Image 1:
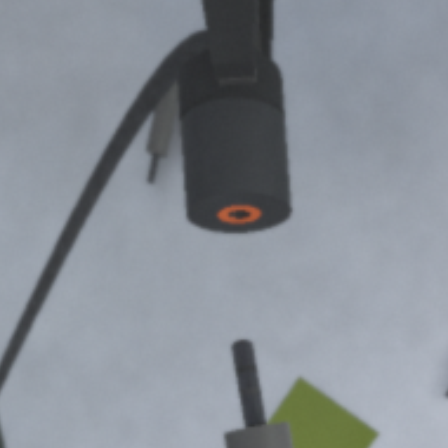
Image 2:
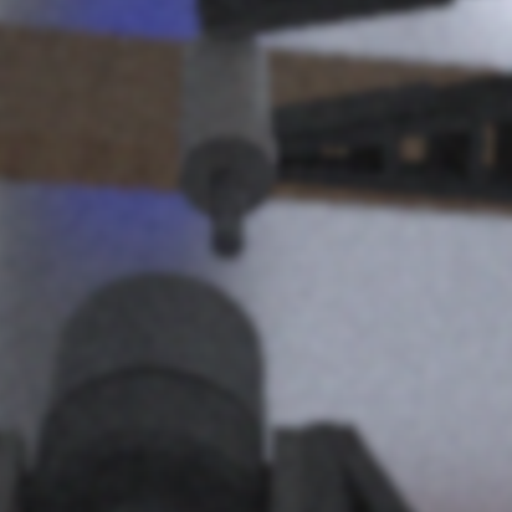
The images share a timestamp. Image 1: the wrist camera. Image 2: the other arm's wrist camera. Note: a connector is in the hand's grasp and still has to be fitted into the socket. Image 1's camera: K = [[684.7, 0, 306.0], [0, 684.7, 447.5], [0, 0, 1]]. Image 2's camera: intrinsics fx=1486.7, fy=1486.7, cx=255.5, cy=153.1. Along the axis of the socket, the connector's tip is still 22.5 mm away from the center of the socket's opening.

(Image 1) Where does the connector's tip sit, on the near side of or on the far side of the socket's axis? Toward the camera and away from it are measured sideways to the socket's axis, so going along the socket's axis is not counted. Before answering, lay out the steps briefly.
Image 1: tip at (241, 341), socket at (239, 214)
Image 2: tip at (227, 248), socket at (160, 364)
Let g be the gap along the axis, d the offset away from image 1's camera, and s the offset to the right in image 1
s ≈ -1.1 mm
In image 1 it looks 19.0 mm out along the axis: 0.93 g + 0.36 d = 19.0
In image 2 it looks 5.6 mm across the axis (right is positive): -0.98 d - 0.21 s = 5.6
Solving: g = 22.6 mm, d = -5.5 mm
So: near side
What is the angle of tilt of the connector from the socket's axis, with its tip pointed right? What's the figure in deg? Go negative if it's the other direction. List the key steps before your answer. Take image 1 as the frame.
Tip at (241, 341)
10 mm back along its center line: (252, 403)
If it were straight, that would be at (245, 404)
The difference has a component of 6.3 px right
At about 6.36 px/mm, that's 6.3 / 6.36 = 1.0 mm
Its tail end leans asin(1.0 / 10) = 6° that way, so its tip points left
So: -6
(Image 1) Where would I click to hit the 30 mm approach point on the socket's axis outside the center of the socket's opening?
(251, 392)
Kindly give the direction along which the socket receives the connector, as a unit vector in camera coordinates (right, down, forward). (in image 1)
[-0.07, -1.00, 0.04]
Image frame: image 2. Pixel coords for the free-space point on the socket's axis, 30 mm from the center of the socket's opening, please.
(173, 212)
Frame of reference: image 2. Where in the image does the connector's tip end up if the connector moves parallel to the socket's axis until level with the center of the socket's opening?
(227, 368)
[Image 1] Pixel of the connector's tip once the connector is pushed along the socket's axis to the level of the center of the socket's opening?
(231, 201)
